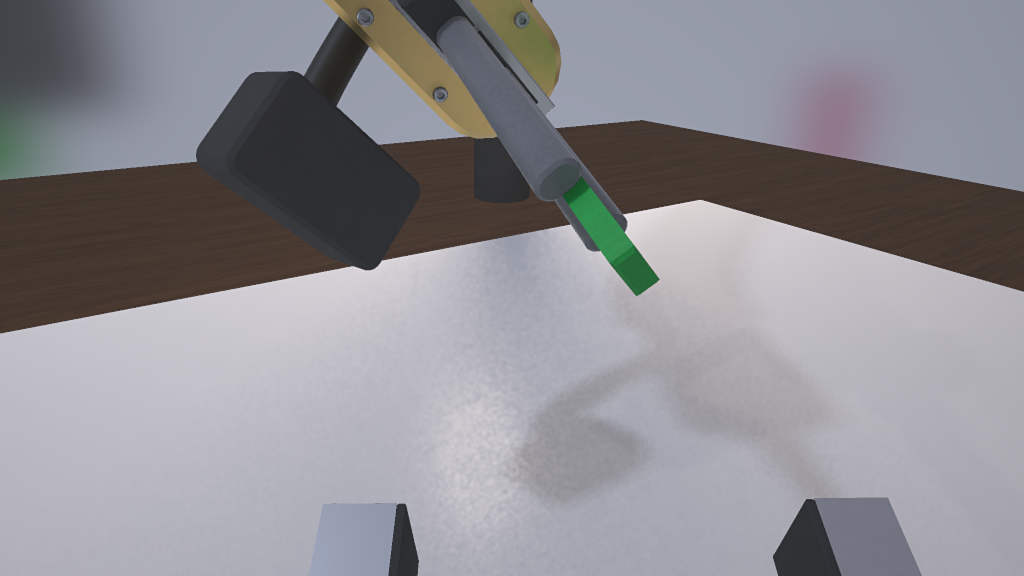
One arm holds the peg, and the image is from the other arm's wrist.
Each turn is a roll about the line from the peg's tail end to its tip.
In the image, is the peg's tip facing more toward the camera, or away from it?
toward

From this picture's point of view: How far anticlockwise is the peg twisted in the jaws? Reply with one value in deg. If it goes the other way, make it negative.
-3.0

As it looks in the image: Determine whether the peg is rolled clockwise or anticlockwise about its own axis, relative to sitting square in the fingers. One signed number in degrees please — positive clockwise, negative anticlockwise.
3.0

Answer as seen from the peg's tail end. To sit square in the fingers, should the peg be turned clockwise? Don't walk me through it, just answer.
yes
